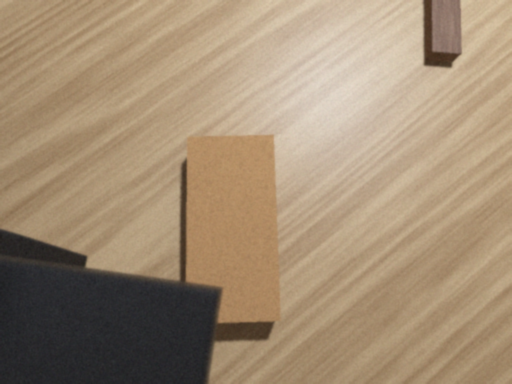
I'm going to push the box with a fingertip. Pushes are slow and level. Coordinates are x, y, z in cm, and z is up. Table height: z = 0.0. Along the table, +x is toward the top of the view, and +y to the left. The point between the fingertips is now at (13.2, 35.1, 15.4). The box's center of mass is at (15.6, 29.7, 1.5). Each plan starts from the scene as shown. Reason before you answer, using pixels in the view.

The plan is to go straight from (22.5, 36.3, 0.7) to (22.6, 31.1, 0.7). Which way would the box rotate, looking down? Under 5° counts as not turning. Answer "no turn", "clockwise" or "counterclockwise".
Center of mass: (233, 226)
Path: (158, 146) to (217, 144)
Looking along the push, its line passes 7.1 cm left of the center of mass.
Pushing on the left turns it clockwise.
Answer: clockwise

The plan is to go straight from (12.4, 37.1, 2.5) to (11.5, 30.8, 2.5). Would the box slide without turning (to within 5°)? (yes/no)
Center of mass: (233, 226)
Path: (133, 267) to (216, 279)
Looking along the push, its line passes 4.2 cm right of the center of mass.
Pushing on the right turns it counterclockwise.
Answer: no

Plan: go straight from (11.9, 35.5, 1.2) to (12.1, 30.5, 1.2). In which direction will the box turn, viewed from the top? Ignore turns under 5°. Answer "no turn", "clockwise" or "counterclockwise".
Center of mass: (233, 226)
Path: (159, 273) to (222, 271)
Looking along the push, its line passes 3.5 cm right of the center of mass.
Pushing on the right turns it counterclockwise.
Answer: counterclockwise
